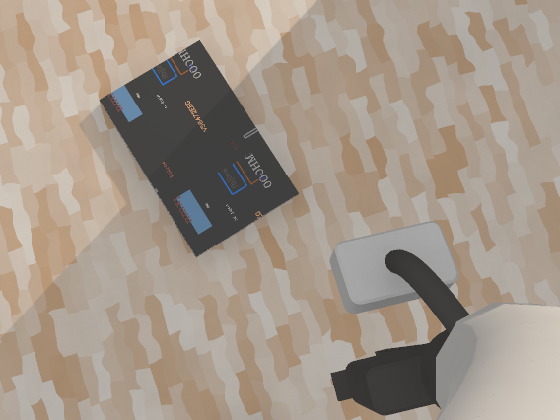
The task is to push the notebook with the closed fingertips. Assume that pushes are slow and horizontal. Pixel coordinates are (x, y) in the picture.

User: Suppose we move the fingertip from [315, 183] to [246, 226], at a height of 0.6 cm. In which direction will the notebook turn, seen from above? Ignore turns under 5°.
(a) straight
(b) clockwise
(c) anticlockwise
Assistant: b
